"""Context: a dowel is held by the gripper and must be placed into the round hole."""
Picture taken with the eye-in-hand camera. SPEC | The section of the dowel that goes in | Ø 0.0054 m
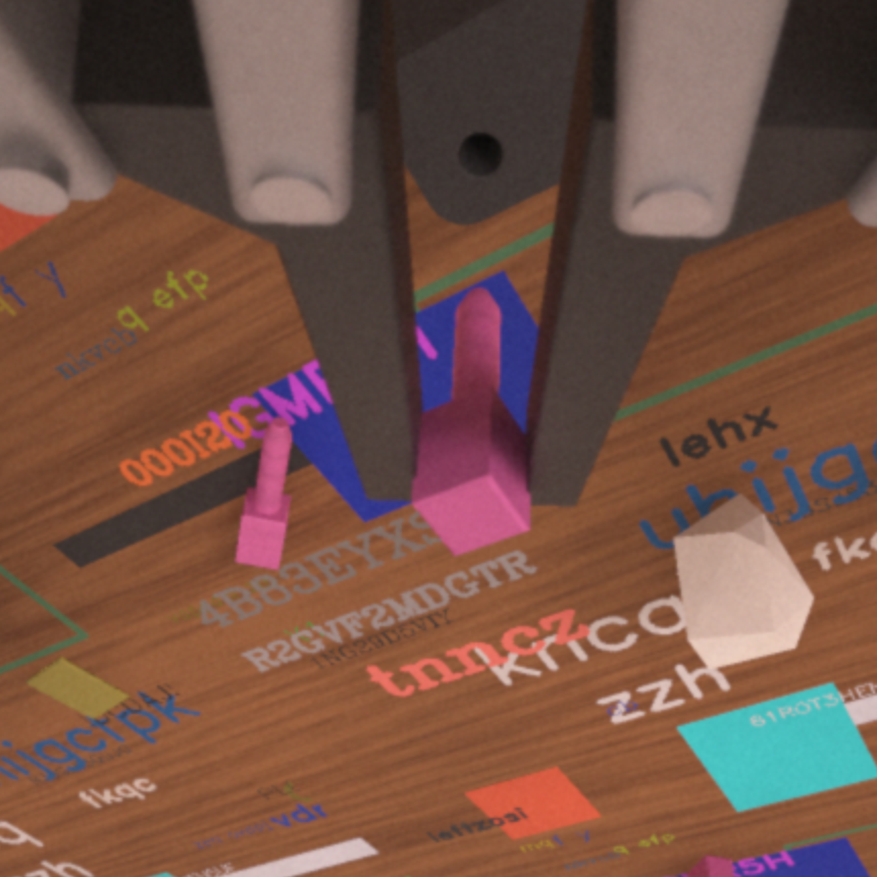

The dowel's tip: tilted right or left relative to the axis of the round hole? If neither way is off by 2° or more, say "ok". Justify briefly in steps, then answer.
Tip at [478, 298]
30 mm back along its center line: [472, 471]
If it were straight, that would be at [473, 464]
The difference has a component of 0.7 px left
At about 9.28 px/mm, that's 0.7 / 9.28 = 0.1 mm
Its back end leans asin(0.1 / 30) = 0° that way
So: ok
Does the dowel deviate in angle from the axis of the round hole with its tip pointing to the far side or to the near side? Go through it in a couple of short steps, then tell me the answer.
If it were straight, the dowel would be seen about 34° from end-on
It's seen about 36° from end-on
Its back end leans 36 - 34 = 2° to the far side, so its tip points to the near side
So: Near side
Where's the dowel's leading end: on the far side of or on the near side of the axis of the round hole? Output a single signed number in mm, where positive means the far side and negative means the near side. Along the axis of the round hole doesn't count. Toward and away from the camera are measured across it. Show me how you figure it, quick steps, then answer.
Tip at [478, 298], round hole at [480, 156]
Gap along the axis ≈ 28.6 mm
Pushed straight in, it lands at [482, 174]
Its miss has a component of 18.9 px to the far side
Scale that way ≈ 7.07 px/mm
Offset = 18.9 / 7.07 = 2.7 mm
So: 2.7
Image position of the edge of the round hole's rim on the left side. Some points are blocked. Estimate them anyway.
[458, 155]
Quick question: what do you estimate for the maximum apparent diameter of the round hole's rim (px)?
45 px
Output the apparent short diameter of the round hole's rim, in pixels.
44 px
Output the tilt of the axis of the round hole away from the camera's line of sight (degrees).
28°
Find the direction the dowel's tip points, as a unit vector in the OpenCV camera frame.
[0.03, -0.82, 0.57]
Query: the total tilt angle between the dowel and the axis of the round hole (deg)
2°
